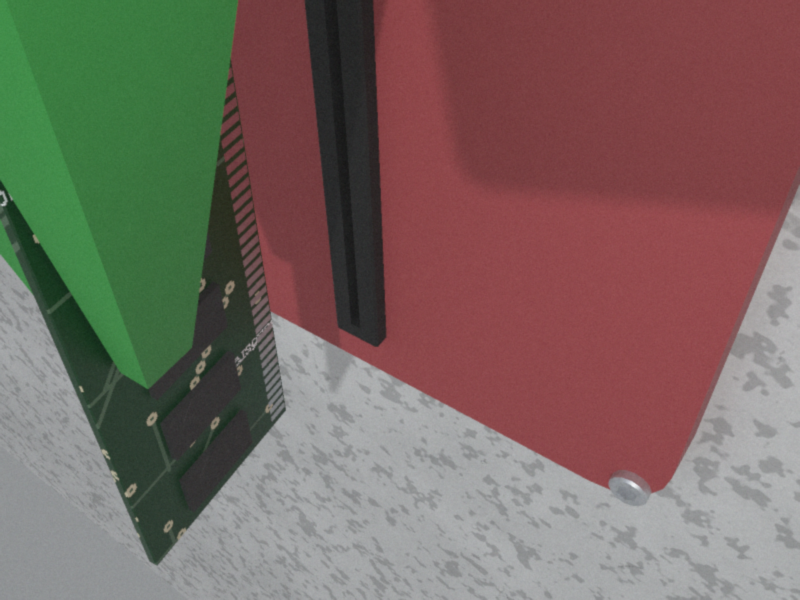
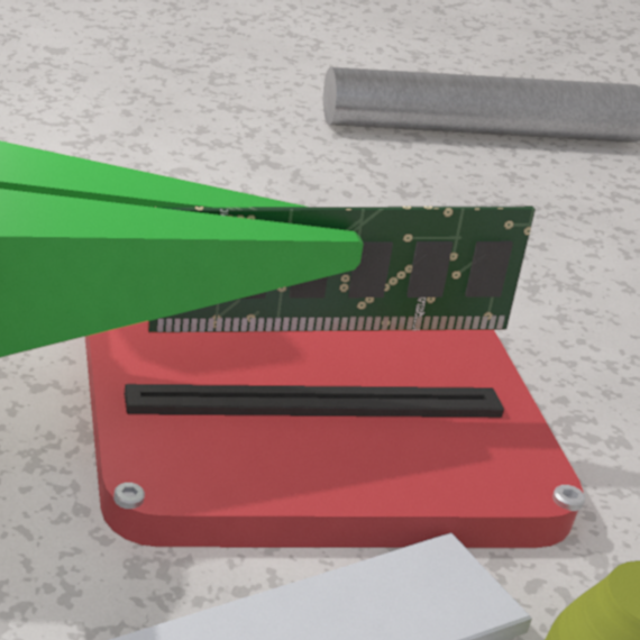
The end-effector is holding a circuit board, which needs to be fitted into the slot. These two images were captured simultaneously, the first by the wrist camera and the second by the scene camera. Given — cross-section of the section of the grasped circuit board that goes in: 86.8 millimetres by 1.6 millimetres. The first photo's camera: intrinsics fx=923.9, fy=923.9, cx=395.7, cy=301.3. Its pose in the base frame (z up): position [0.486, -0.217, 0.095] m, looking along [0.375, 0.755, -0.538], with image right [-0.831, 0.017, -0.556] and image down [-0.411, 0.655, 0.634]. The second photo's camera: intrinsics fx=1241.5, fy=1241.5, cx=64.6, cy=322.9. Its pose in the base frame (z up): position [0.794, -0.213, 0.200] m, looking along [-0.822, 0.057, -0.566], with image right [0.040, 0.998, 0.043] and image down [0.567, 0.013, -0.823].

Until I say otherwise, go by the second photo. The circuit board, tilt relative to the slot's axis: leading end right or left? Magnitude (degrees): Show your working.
Leading end at (327, 330)
30 mm back along its center line: (344, 218)
If it were straight, that would be at (349, 221)
The difference has a component of 5.3 px left
At about 4.5 px/mm, that's 5.3 / 4.5 = 1.2 mm
Its tail end leans asin(1.2 / 30) = 2° that way, so its leading end points right
Final answer: 2° right
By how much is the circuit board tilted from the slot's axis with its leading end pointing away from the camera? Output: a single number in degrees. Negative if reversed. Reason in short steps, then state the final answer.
If it were straight, the circuit board would be seen about 57° from end-on
It's seen about 59° from end-on
Its tail end leans 59 - 57 = 2° farther from the camera, so its leading end points closer to the camera
Final answer: -2
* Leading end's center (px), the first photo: (251, 214)
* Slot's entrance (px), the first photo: (340, 133)
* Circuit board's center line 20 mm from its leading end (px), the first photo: (151, 312)
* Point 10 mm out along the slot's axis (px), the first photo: (297, 172)
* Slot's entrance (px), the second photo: (314, 395)
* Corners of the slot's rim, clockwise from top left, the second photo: (146, 391), (478, 394), (480, 399), (147, 396)
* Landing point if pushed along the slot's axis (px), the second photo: (314, 395)
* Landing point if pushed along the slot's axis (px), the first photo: (340, 133)
